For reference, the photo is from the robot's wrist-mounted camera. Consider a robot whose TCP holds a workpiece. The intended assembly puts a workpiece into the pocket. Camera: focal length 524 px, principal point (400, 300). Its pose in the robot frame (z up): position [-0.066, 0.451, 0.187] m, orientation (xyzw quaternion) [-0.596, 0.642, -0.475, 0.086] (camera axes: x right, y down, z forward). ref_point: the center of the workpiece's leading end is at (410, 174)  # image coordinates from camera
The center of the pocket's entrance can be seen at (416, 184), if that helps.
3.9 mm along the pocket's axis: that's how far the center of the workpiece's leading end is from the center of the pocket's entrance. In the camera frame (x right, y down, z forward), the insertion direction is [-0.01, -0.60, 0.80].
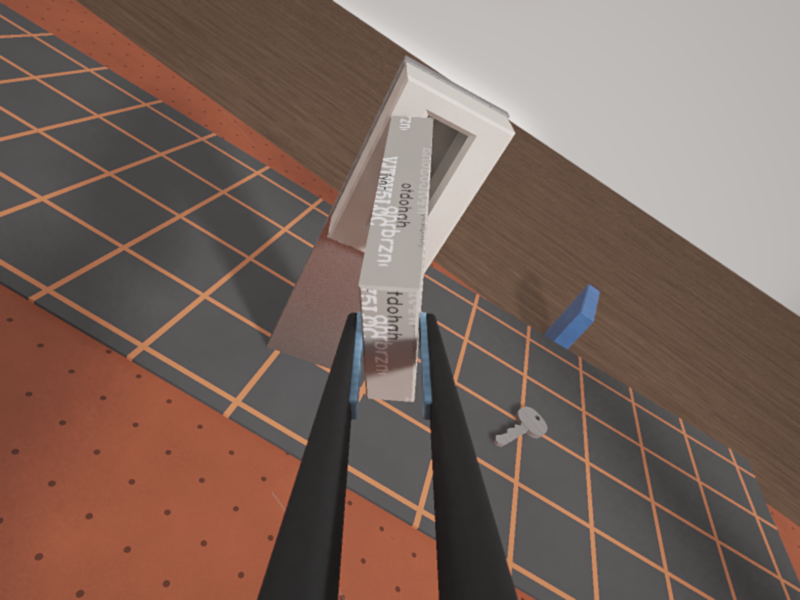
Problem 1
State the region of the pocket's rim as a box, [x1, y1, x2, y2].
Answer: [369, 117, 469, 242]

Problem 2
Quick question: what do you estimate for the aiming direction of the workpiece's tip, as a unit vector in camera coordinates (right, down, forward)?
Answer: [0.08, -0.72, 0.69]

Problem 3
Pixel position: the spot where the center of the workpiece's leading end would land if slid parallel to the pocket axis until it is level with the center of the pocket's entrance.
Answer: (410, 170)

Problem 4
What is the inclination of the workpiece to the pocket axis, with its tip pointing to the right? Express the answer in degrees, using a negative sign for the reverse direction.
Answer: 6

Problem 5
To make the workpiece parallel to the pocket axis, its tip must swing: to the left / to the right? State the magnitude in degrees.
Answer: 6° left

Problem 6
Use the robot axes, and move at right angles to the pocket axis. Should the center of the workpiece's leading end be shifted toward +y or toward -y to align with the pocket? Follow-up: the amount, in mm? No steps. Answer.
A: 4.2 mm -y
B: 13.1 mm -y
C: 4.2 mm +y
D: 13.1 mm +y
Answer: A

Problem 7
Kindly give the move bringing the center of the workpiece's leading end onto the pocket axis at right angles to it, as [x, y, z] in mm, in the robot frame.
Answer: [-1.3, -4.2, -3.8]

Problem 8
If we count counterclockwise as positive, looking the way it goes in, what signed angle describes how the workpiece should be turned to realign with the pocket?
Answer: -26°

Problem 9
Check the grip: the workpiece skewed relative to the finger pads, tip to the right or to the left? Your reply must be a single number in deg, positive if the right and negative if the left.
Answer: 5

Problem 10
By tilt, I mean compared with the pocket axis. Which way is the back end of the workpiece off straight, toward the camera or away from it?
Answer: Away from the camera, by 8°.

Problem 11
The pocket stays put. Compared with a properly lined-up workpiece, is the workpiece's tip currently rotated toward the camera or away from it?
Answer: The tip is rotated 8° toward the camera.

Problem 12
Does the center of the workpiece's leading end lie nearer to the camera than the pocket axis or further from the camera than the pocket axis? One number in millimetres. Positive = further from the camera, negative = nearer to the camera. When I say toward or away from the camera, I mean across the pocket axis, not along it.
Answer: -5.5
